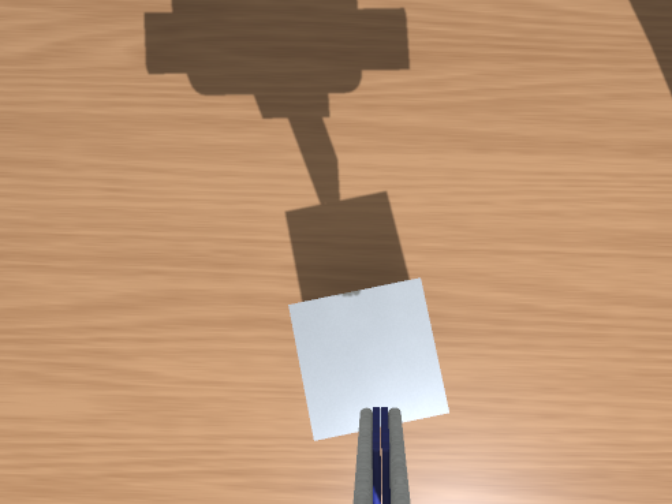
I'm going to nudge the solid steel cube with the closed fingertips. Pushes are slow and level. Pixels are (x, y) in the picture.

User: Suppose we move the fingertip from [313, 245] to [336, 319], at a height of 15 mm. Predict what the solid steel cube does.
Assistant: It slides, and turns counterclockwise by about 30° (seen from above).

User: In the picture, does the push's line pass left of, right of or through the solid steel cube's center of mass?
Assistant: Left of it

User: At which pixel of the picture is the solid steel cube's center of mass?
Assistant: [369, 350]

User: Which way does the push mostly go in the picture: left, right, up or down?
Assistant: down
